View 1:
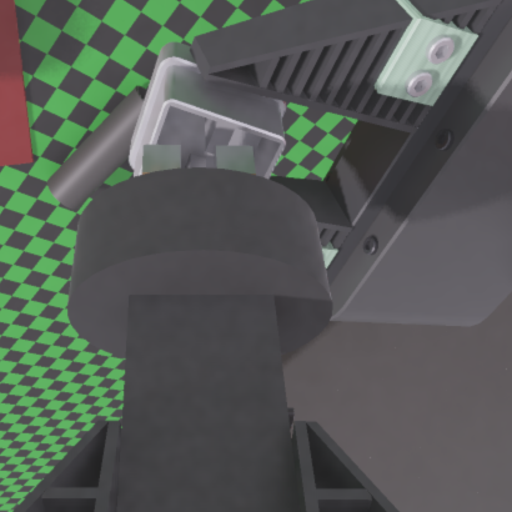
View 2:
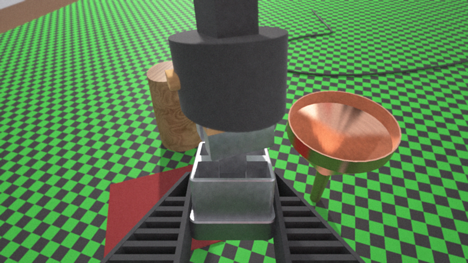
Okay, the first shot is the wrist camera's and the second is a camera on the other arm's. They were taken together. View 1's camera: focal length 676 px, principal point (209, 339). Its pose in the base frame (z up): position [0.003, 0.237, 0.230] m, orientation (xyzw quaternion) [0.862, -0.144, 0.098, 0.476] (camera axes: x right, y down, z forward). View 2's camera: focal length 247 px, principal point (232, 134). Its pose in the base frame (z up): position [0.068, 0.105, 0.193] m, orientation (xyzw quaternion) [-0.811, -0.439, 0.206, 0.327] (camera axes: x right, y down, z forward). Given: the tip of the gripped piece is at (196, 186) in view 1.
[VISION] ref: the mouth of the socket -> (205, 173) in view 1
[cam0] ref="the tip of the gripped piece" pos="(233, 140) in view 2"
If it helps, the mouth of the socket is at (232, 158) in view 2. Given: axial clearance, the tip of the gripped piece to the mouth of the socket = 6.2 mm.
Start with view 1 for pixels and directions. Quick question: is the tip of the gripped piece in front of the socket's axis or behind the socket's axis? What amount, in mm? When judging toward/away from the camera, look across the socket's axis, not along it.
in front, 1 mm

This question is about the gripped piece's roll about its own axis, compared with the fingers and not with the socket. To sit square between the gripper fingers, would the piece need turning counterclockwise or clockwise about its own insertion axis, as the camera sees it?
Counterclockwise

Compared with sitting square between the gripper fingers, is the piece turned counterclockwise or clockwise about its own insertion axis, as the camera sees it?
Clockwise

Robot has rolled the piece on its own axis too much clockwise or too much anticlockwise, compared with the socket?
anticlockwise
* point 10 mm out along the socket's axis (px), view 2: (232, 132)
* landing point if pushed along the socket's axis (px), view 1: (196, 169)
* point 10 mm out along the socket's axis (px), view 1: (206, 200)

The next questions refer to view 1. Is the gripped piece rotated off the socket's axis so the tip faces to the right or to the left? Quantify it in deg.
left, 1°

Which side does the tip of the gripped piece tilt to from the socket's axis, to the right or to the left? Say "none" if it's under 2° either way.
none
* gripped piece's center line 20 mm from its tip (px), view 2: (228, 84)

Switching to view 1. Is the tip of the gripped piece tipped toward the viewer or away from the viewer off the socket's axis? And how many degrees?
toward, 5°

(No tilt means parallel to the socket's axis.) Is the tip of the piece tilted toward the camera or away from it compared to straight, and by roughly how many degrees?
Toward the camera, 5°
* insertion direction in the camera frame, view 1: [-0.01, -0.73, 0.69]
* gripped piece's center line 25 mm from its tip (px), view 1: (199, 273)
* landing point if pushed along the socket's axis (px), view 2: (233, 155)
